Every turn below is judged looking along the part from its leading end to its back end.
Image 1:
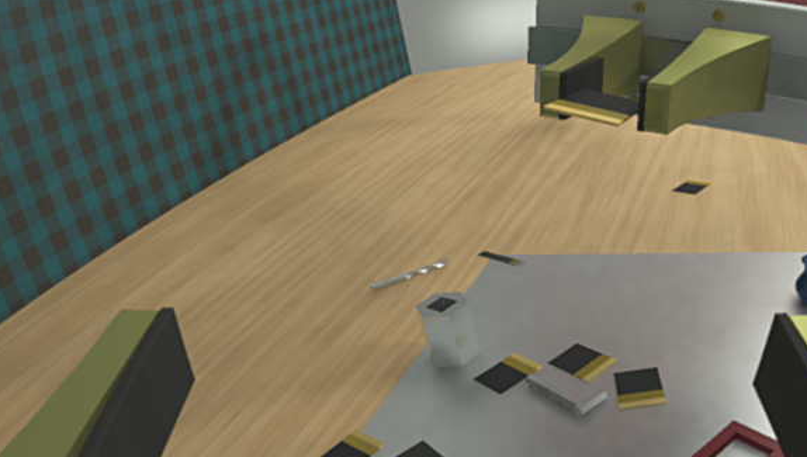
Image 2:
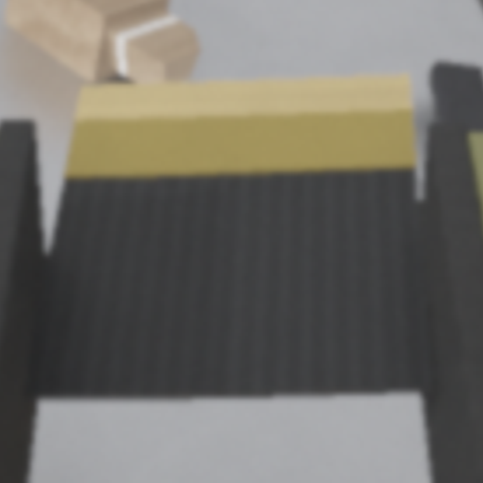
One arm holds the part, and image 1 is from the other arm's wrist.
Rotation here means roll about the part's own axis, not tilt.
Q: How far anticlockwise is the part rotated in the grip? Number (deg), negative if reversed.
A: -5
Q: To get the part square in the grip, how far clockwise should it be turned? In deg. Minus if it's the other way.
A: -5
